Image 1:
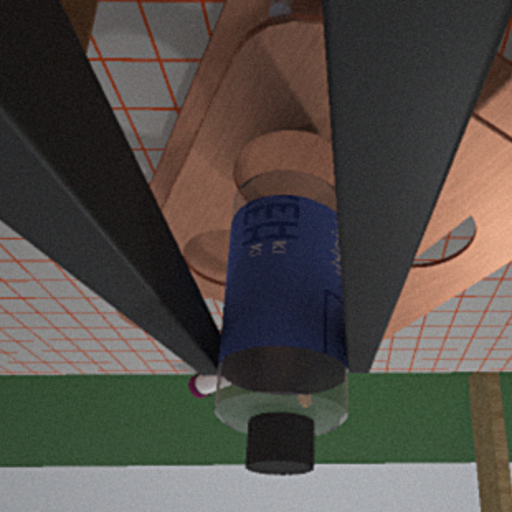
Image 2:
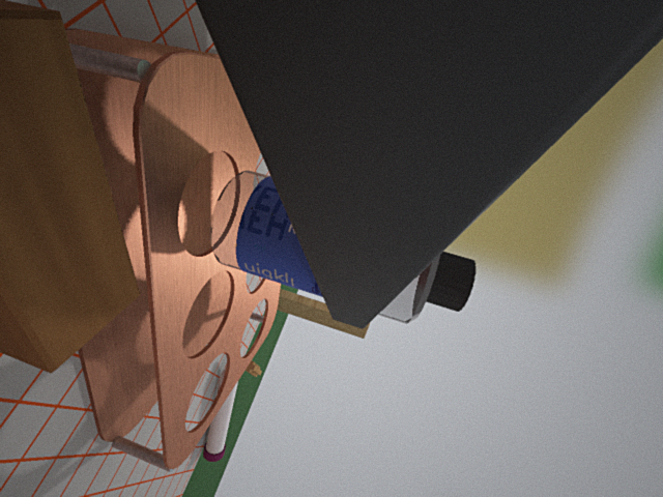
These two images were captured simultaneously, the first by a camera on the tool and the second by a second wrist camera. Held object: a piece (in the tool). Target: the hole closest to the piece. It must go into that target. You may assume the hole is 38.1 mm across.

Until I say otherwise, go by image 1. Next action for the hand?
Move the piece 1.6 mm to the right. Then slide it straight in.
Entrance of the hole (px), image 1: [297, 181]
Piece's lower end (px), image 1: [291, 207]
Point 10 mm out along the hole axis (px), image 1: [296, 208]
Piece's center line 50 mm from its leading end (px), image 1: [284, 359]
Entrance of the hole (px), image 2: [213, 205]
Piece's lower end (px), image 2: [234, 217]
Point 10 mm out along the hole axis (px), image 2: [239, 212]
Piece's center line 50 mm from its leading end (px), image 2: [373, 258]
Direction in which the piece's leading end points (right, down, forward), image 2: [-0.95, -0.28, 0.16]
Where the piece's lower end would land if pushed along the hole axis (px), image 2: [212, 210]
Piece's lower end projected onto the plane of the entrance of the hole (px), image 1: [291, 184]
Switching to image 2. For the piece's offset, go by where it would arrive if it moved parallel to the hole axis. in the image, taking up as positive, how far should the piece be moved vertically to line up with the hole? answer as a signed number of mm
+2.0 mm
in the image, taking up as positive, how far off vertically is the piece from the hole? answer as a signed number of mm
-2.0 mm
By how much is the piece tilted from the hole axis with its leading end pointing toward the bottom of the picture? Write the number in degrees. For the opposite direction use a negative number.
-0.3
